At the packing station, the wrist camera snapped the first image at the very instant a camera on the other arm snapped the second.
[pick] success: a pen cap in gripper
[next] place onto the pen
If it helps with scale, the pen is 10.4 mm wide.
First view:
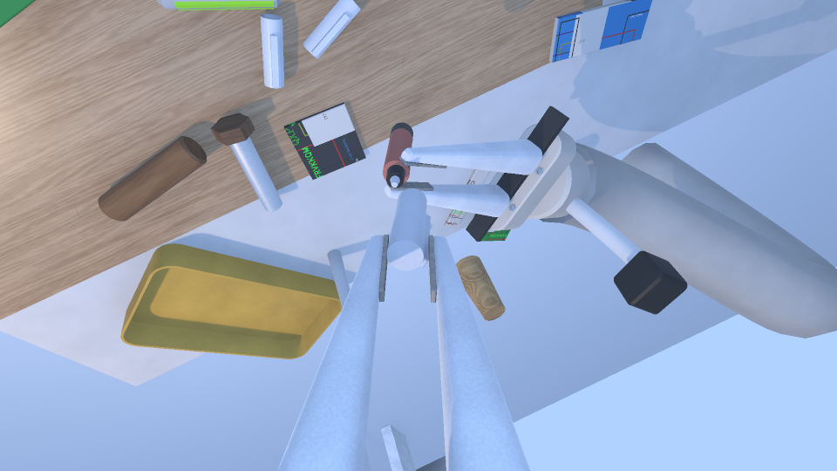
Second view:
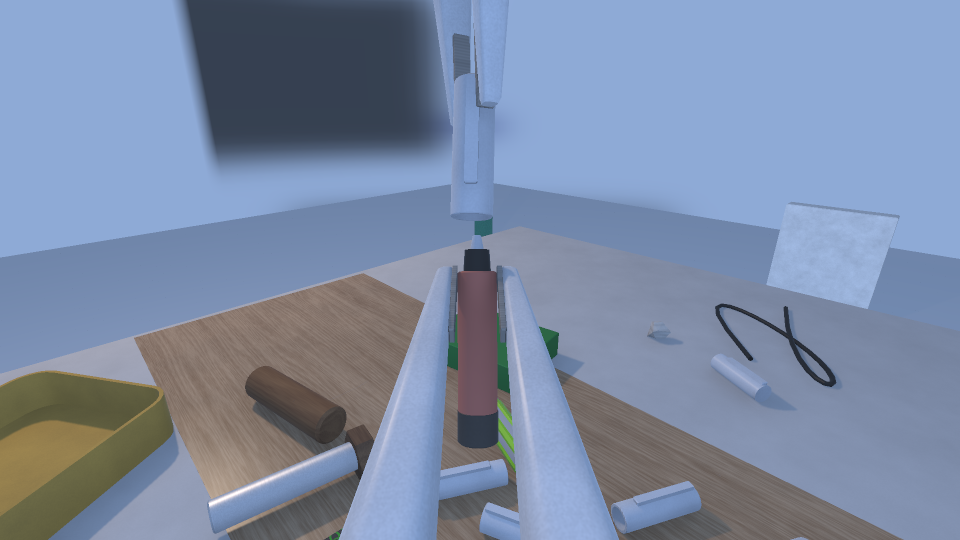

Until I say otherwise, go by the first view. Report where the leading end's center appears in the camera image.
(412, 201)
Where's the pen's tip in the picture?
(394, 184)
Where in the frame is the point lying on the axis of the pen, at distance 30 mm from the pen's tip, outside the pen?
(389, 215)
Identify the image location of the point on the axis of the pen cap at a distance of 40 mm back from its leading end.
(406, 243)
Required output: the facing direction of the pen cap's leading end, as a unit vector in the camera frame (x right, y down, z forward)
[0.07, -0.52, 0.85]
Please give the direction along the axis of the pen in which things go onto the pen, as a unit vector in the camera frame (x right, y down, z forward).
[0.04, -0.56, 0.83]
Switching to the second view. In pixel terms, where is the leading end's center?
(471, 217)
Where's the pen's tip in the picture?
(476, 235)
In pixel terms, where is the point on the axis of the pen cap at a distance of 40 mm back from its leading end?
(474, 107)
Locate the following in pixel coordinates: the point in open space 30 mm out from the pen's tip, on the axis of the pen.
(476, 157)
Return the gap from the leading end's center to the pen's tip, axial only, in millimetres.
5 mm
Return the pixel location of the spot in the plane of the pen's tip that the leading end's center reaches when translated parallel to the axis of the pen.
(471, 231)
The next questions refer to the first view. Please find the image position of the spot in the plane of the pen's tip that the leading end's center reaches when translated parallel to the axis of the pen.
(412, 196)
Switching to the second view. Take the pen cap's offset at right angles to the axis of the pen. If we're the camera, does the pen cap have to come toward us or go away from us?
away from us
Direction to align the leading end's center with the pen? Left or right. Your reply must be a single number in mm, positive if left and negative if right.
-2
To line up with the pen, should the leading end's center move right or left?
Right
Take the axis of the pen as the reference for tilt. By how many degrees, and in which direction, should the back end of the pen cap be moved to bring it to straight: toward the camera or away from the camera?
3°, toward the camera
